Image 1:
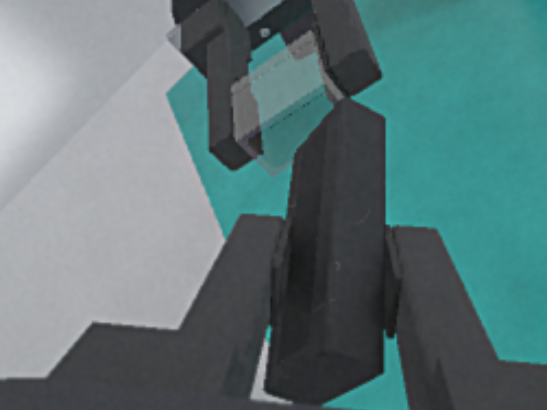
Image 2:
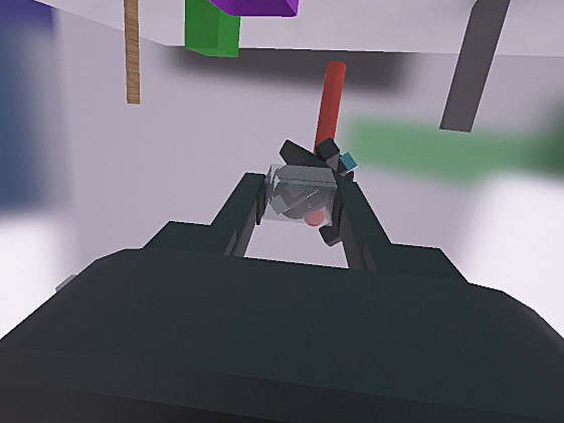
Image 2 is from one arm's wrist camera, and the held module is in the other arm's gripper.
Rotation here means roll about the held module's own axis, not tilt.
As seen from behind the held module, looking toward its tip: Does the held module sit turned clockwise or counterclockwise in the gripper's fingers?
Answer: clockwise
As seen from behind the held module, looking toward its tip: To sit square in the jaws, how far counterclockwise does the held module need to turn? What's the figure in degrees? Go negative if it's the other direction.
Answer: 30
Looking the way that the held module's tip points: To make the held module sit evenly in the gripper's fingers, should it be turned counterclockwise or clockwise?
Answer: counterclockwise
